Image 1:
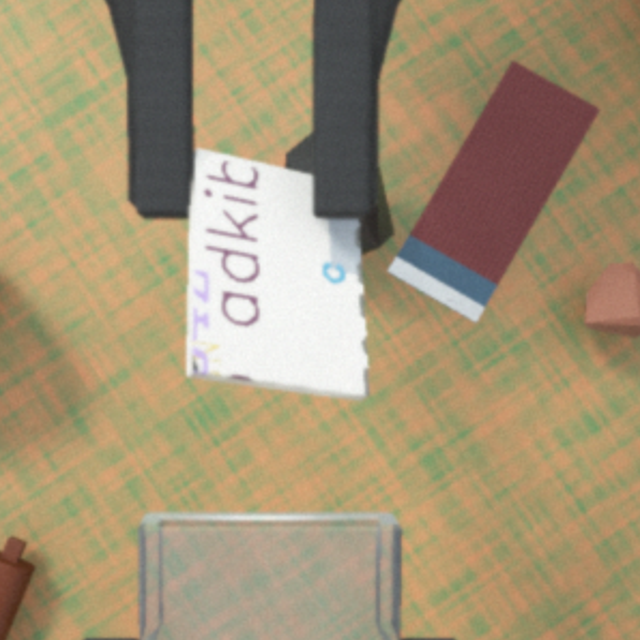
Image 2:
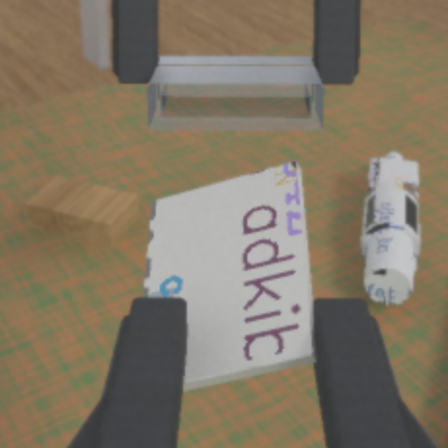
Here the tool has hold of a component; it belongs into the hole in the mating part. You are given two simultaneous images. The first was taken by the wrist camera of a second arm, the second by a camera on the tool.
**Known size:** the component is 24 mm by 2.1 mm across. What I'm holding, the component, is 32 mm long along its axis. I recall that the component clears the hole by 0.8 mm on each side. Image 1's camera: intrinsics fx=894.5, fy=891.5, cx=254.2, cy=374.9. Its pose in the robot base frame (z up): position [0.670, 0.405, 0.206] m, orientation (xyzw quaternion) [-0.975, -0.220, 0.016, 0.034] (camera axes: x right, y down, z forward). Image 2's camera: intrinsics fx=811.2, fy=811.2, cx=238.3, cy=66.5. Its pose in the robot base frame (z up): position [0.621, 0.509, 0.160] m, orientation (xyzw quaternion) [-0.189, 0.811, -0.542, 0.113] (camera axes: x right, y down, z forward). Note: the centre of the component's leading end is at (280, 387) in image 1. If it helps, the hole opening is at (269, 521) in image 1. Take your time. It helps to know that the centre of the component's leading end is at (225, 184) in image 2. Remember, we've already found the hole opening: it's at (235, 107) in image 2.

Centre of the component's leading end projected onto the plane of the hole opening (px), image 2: (226, 152)
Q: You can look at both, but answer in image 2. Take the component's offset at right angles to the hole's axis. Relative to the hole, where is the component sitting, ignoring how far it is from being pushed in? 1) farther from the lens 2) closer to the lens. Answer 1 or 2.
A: 1
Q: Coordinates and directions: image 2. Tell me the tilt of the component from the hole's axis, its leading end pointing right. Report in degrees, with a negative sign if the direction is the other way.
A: -1
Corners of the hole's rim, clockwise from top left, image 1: (161, 517), (376, 517), (381, 525), (158, 525)
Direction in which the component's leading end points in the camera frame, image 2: [-0.01, -0.64, 0.77]
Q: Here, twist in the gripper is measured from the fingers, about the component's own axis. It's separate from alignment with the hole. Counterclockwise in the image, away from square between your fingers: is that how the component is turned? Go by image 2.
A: Yes
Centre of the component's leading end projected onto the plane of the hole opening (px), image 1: (280, 505)
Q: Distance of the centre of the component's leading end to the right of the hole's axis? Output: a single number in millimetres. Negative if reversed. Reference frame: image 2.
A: -1.3
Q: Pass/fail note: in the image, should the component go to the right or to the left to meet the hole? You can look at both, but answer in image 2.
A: To the right
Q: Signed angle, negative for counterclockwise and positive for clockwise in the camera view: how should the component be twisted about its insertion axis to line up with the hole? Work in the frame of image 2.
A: 22°
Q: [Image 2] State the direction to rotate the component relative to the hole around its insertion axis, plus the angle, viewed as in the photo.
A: clockwise, 22°
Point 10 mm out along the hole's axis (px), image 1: (269, 437)
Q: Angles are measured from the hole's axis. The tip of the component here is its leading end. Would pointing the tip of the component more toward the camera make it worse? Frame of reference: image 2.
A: Yes
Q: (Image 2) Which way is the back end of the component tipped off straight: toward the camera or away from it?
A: The back end is tipped away from the camera.
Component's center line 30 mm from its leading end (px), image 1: (276, 183)
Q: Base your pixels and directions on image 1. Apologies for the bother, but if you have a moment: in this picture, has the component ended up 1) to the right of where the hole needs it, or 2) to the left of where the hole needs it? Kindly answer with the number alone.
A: 1
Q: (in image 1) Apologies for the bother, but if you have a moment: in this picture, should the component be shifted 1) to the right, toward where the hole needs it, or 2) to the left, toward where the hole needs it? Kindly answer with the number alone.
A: 2
